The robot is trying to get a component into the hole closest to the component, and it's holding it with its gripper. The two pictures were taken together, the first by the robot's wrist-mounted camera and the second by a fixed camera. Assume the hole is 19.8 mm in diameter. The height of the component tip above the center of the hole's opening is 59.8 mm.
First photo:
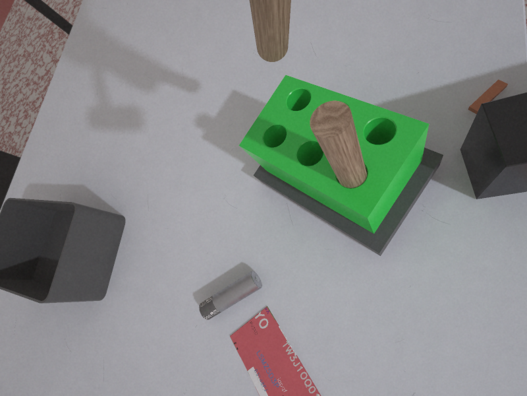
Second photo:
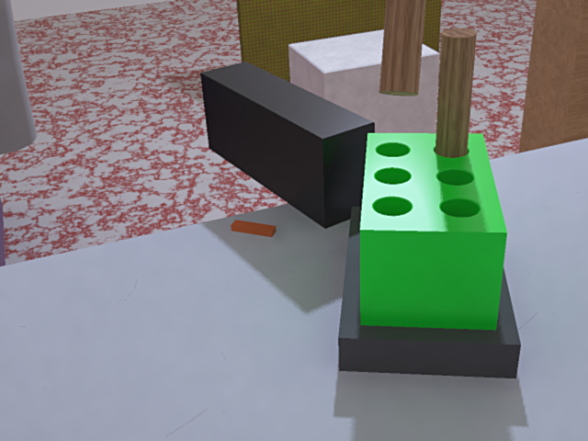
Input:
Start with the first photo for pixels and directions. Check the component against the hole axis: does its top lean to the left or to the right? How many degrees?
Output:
Right, 12°

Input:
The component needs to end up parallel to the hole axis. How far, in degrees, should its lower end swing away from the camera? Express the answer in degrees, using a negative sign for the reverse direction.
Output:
-25

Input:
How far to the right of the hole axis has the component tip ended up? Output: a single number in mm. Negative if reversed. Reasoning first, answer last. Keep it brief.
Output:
Lower end at (272, 46), hole at (298, 99)
Gap along the axis ≈ 59.8 mm
Pushed straight in, it lands at (301, 102)
Its miss has a component of 1.1 px to the right
Scale that way ≈ 1.32 px/mm
Offset = 1.1 / 1.32 = 0.8 mm
Answer: 0.8

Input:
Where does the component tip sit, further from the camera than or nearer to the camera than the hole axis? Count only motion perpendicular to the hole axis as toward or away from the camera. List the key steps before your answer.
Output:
The first photo: lower end at (272, 46), hole at (298, 99)
The second photo: lower end at (398, 93), hole at (392, 205)
Let g be the gap along the axis, d the offset away from the first photo's camera, and s the offset to the right in the first photo
s ≈ 0.8 mm
In the first photo it looks 34.3 mm out along the axis: 0.63 g + 0.77 d = 34.3
In the second photo it looks 54.2 mm out along the axis: 0.87 g - 0.41 d + 0.26 s = 54.2
Solving: g = 59.9 mm, d = -4.5 mm
Answer: Nearer

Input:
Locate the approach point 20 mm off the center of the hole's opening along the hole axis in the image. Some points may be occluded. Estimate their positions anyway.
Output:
(290, 83)

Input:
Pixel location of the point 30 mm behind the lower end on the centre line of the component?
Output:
(271, 15)

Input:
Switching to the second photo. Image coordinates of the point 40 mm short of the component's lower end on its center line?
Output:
(405, 9)

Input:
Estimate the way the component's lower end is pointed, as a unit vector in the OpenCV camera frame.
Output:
[-0.07, 1.00, 0.06]

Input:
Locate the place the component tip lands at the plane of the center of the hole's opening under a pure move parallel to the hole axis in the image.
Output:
(395, 202)
